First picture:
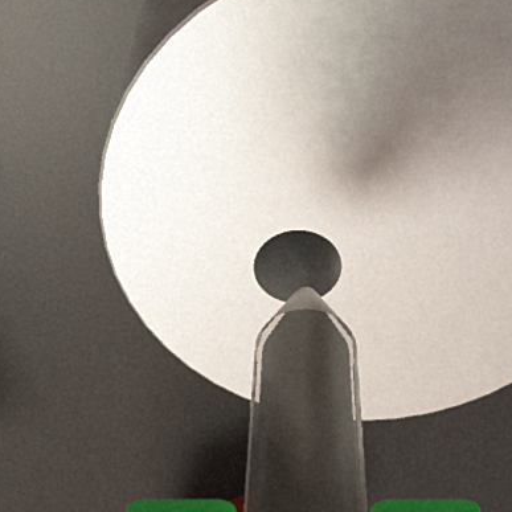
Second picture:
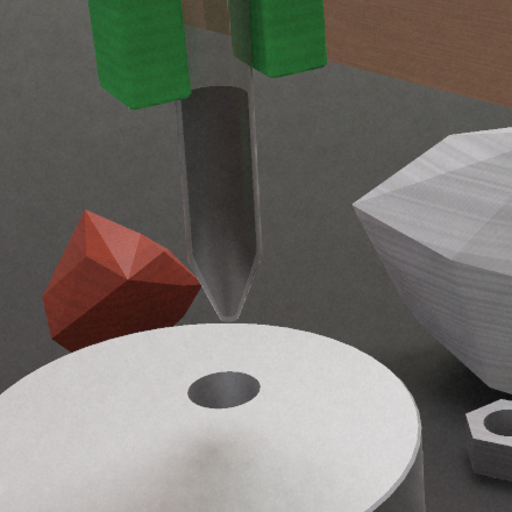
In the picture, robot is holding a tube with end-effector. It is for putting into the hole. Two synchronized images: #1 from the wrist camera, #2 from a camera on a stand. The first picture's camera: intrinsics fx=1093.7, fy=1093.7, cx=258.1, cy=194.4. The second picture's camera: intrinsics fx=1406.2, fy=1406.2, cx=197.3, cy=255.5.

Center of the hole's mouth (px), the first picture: [297, 267]
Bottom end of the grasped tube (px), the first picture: [305, 296]
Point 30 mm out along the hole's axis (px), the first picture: [305, 410]
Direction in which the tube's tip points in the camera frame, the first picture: [0.04, -0.50, 0.86]
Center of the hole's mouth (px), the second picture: [223, 389]
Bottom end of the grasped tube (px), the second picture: [229, 317]
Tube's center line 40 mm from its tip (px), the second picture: [213, 78]
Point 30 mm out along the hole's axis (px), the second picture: [206, 229]
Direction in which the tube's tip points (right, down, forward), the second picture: [0.07, 0.91, 0.40]
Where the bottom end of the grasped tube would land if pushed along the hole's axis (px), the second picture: [238, 408]
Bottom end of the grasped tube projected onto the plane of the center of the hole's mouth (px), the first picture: [301, 224]
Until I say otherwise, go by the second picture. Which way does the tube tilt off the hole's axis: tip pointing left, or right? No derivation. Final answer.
Left
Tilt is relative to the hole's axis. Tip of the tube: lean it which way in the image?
Right
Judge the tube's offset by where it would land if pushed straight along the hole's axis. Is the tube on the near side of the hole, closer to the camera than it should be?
Yes
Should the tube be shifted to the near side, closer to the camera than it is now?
No
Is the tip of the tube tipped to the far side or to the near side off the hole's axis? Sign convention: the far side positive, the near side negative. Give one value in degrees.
-1
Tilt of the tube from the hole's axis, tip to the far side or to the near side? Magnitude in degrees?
Near side, 1°
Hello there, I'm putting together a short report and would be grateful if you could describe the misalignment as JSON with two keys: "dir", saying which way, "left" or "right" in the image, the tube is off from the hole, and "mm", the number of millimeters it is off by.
{"dir": "right", "mm": 2.1}
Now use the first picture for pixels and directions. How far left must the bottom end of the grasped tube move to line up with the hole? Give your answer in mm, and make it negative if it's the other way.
0.8
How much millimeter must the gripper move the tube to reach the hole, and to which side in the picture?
0.8 mm to the left
